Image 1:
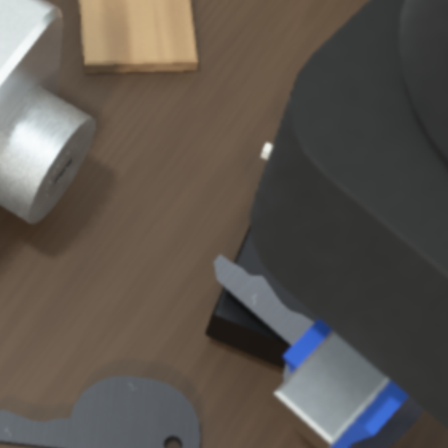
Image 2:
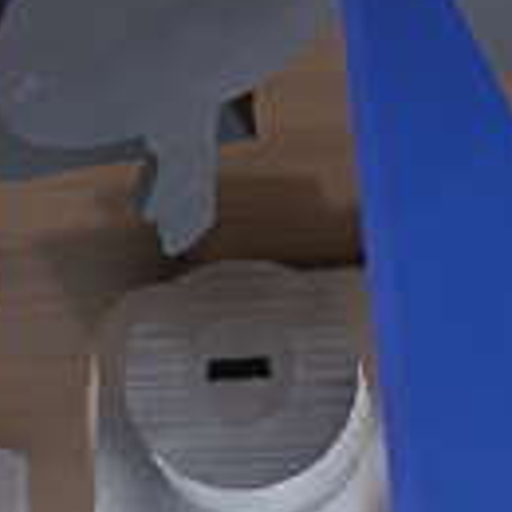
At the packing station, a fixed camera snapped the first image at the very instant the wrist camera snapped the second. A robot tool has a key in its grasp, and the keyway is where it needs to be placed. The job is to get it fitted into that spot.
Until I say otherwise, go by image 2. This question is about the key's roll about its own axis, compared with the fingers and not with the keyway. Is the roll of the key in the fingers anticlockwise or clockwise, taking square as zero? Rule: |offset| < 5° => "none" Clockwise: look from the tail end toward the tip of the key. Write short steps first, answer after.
Across its tip, its midline runs from [162, 246] to [183, 237]
Square in the fingers, that would run from [161, 241] to [184, 241]
So it's rolled about 24° anticlockwise
Answer: anticlockwise
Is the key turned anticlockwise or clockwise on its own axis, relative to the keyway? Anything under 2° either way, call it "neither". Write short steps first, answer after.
Across its tip, its midline runs from [162, 246] to [183, 237]
Matched to the keyway, that would run from [161, 241] to [184, 241]
So it's rolled about 24° anticlockwise
Answer: anticlockwise
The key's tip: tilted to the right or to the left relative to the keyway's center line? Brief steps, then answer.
Tip at [173, 241]
30 mm back along its center line: [171, 62]
If it were straight, that would be at [95, 66]
The difference has a component of 71.7 px to the right
At about 13.48 px/mm, that's 71.7 / 13.48 = 5.3 mm
Its tail end leans asin(5.3 / 30) = 10° that way, so its tip points to the left
Answer: left
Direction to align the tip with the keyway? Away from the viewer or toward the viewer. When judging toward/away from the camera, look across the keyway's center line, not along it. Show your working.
Image 2: tip at [173, 241], keyway at [238, 368]
Image 1: tip at [217, 258], keyway at [62, 171]
Let g be the gap along the axis, d the offset away from image 2's camera, and s the offset to the right in image 2
s ≈ -0.9 mm
In image 2 it looks 12.2 mm out along the axis: 0.38 g + 0.93 d + 0.01 s = 12.2
In image 1 it looks 37.2 mm out along the axis: 0.98 g + 0.22 d - 0.01 s = 37.2
Solving: g = 38.5 mm, d = -2.6 mm
Answer: away
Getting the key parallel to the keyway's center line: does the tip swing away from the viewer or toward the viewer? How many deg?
toward, 4°
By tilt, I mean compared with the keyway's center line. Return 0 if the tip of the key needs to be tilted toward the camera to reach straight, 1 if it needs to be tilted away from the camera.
0
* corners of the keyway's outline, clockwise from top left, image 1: [72, 156], [71, 161], [53, 185], [53, 180]
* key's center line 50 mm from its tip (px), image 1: [404, 420]
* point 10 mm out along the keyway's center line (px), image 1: [101, 194]
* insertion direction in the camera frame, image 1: [-0.84, -0.50, 0.20]
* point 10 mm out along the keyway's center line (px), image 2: [223, 334]
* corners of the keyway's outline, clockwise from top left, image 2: [206, 359], [270, 356], [271, 378], [207, 381]
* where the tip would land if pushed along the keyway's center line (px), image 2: [241, 393]
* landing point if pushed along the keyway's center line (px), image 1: [63, 165]
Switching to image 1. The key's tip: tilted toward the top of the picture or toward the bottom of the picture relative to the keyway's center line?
up
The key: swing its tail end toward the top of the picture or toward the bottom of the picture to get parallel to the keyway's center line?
up
